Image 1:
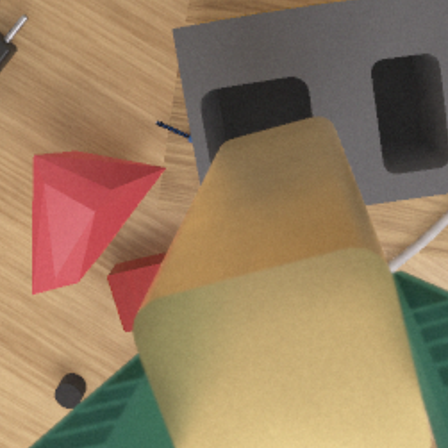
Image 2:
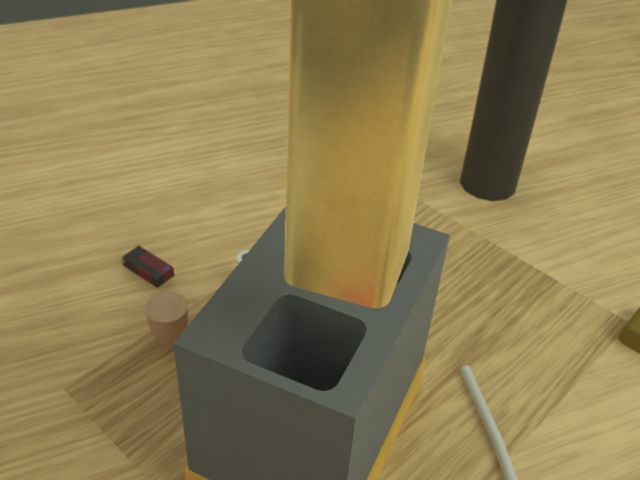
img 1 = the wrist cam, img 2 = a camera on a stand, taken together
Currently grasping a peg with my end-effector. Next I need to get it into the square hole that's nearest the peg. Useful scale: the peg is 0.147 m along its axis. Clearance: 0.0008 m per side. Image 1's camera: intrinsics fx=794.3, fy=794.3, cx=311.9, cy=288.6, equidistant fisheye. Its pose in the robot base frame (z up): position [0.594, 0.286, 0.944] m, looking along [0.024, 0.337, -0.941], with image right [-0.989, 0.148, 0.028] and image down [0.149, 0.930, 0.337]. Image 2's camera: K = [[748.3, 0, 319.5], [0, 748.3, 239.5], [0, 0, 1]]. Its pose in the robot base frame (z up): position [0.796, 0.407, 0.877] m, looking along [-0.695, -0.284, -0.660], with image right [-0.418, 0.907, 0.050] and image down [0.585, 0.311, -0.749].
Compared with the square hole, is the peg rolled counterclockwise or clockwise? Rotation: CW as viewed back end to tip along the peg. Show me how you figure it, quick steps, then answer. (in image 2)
Across its tip, its midline runs from (297, 248) to (399, 274)
Matched to the square hole, that would run from (300, 244) to (397, 278)
So it's rolled about 6° counterclockwise
Final answer: Counterclockwise

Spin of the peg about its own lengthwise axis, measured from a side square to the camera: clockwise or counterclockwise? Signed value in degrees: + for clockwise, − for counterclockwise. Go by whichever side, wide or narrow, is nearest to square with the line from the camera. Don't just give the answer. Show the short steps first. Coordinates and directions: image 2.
Across its tip, its midline runs from (297, 248) to (399, 274)
Square to the camera, that would run from (295, 255) to (401, 266)
So it's rolled about 13° clockwise
Final answer: 13

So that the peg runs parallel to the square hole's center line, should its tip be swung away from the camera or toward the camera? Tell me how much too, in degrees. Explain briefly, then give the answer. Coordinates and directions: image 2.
If it were straight, the peg would be seen about 47° from end-on
It's seen about 47° from end-on
Its back end leans 47 - 47 = 0°
Final answer: 0°

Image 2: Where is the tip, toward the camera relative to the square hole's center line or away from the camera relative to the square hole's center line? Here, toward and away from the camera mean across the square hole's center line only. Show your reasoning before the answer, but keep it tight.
Tip at (348, 261), square hole at (305, 339)
Gap along the axis ≈ 41.2 mm
Pushed straight in, it lands at (340, 335)
Its miss has a component of 7.3 px away from the camera
Scale that way ≈ 1.87 px/mm
Offset = 7.3 / 1.87 = 3.9 mm
Final answer: Away
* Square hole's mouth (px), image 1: (260, 136)
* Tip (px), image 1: (287, 185)
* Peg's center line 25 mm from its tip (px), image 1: (287, 203)
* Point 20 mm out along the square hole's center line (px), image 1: (258, 145)
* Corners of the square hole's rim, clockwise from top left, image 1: (197, 92), (306, 74), (322, 180), (216, 197)
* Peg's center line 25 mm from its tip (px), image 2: (353, 208)
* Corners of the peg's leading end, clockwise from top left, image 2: (314, 216), (411, 241), (386, 311), (279, 282)
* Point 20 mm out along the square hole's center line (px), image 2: (307, 305)
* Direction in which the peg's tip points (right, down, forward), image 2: [-0.05, 0.75, 0.66]
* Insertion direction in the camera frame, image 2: [-0.05, 0.75, 0.66]
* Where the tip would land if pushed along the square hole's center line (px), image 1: (288, 162)
